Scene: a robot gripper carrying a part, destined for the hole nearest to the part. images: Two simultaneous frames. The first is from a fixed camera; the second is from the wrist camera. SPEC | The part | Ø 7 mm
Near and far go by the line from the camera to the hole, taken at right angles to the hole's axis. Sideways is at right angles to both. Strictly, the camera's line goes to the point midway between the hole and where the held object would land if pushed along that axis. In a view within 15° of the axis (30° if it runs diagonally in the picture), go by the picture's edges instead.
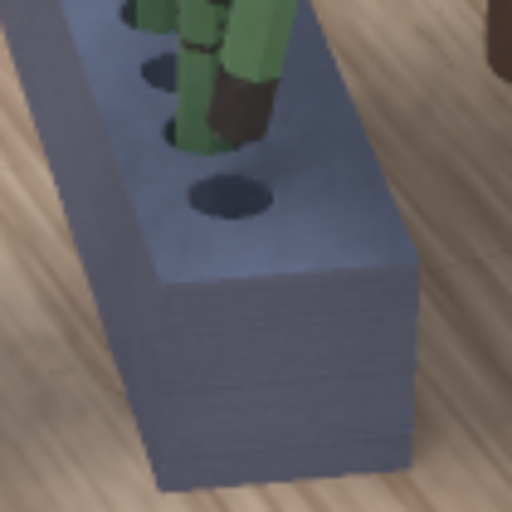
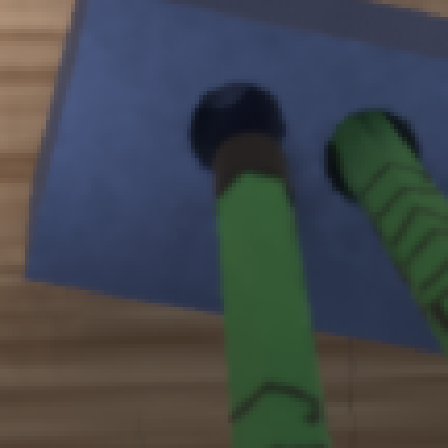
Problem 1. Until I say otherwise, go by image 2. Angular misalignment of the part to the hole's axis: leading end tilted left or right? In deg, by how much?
Right, 7°
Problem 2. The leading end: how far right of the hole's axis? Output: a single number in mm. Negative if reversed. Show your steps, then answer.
Leading end at x=249, y=161, hole at x=238, y=132
Gap along the axis ≈ 7.6 mm
Pushed straight in, it lands at x=240, y=138
Its miss has a component of 0.3 px right
Scale that way ≈ 10.29 px/mm
Offset = 0.3 / 10.29 = 0.0 mm
Answer: 0.0
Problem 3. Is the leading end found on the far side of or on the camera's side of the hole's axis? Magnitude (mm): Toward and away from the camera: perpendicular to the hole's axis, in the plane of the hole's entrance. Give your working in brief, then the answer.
Image 2: leading end at x=249, y=161, hole at x=238, y=132
Image 1: leading end at x=234, y=133, hole at x=229, y=194
Let g be the gap along the axis, d the offset away from image 2's camera, and s the offset to the right in image 2
s ≈ 0.0 mm
In image 2 it looks 2.9 mm out along the axis: 0.3 g + 0.95 d = 2.9
In image 1 it looks 6.7 mm out along the axis: 0.86 g + 0.37 d + 0.36 s = 6.7
Solving: g = 7.5 mm, d = 0.7 mm
Answer: Far side, 0.7 mm
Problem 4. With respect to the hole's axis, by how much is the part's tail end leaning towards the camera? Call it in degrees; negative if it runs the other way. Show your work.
Leading end at x=249, y=161
30 mm back along its center line: x=272, y=356
If it were straight, that would be at x=298, y=286
The difference has a component of 56.6 px away from the camera
At about 13.14 px/mm, that's 56.6 / 13.14 = 4.3 mm
Its tail end leans asin(4.3 / 30) = 8° that way, so its leading end points towards the camera
Answer: -8
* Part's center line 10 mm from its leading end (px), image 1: x=252, y=54
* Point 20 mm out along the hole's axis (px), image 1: x=232, y=36
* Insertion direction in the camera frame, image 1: [-0.05, 0.76, 0.65]
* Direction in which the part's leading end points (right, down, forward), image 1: [-0.23, 0.76, 0.61]
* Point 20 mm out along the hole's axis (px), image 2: x=264, y=199
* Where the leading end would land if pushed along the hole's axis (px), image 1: x=233, y=192
